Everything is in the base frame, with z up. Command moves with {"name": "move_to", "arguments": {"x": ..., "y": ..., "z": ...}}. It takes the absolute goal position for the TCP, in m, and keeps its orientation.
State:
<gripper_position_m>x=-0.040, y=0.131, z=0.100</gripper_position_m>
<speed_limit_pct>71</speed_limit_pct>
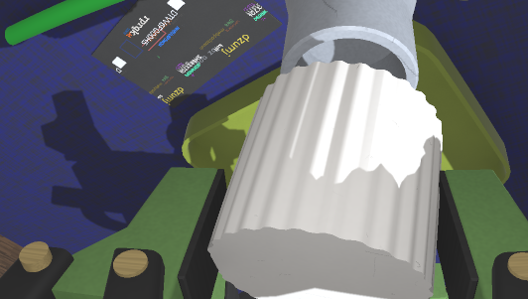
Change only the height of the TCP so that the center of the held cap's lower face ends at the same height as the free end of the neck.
{"name": "move_to", "arguments": {"x": -0.040, "y": 0.131, "z": 0.087}}

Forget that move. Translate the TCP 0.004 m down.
{"name": "move_to", "arguments": {"x": -0.040, "y": 0.131, "z": 0.096}}
